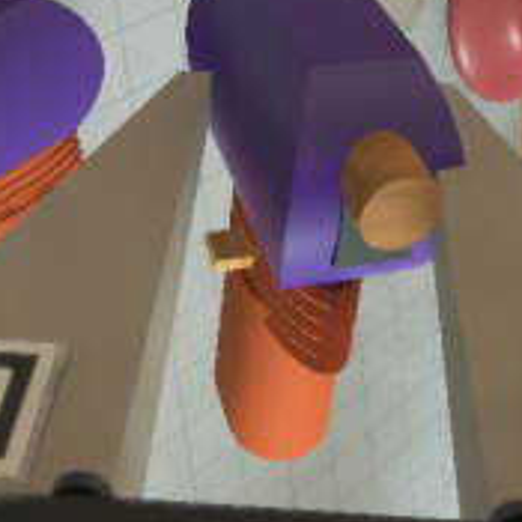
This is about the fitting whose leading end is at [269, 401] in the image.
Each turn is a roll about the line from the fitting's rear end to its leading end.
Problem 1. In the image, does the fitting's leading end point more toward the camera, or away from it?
away
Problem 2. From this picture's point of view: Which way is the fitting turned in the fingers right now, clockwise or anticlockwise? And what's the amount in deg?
21.1° anticlockwise
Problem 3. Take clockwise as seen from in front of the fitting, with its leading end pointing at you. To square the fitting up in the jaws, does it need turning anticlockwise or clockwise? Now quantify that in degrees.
21.1° anticlockwise
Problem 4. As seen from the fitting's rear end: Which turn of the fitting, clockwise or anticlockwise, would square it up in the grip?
clockwise
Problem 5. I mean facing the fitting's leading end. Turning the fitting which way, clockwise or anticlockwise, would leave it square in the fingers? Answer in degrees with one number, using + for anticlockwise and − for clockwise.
21.1
